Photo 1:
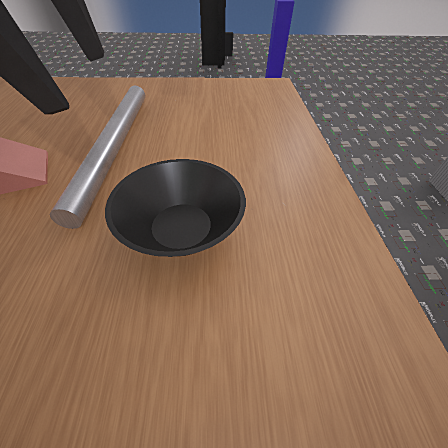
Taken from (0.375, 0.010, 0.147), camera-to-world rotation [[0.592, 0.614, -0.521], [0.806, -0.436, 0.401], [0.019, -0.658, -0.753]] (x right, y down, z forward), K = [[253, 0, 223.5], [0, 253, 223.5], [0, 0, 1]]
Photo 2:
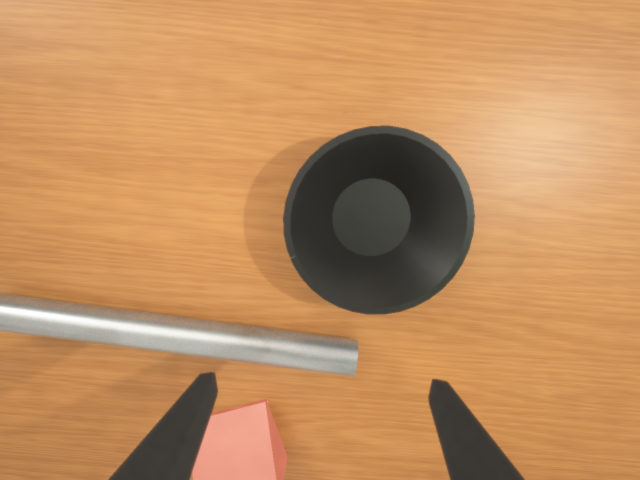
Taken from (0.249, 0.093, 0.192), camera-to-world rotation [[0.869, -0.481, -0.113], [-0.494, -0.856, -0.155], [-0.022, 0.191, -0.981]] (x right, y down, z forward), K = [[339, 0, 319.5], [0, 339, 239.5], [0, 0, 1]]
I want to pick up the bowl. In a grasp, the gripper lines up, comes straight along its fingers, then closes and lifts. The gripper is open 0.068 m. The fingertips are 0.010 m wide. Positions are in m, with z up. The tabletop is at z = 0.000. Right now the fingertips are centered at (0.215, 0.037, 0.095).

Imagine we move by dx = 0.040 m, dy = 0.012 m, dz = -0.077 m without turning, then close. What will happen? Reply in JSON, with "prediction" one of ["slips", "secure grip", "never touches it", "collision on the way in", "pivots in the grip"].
{"prediction": "collision on the way in"}

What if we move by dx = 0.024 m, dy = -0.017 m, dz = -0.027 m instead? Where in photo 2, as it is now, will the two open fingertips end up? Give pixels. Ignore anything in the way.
(311, 349) and (482, 354)

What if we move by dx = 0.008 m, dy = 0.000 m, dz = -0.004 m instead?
(241, 363) and (449, 369)

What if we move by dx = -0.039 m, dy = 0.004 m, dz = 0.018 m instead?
(72, 470) and (315, 479)

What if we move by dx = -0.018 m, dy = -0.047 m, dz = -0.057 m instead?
(272, 402) and (405, 407)
